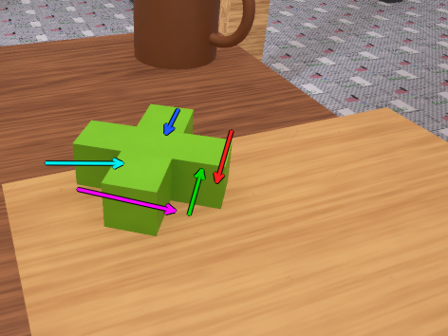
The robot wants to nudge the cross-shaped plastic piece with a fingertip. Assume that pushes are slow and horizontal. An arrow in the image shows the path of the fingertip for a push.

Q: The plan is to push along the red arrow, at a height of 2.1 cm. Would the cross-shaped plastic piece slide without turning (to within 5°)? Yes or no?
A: No
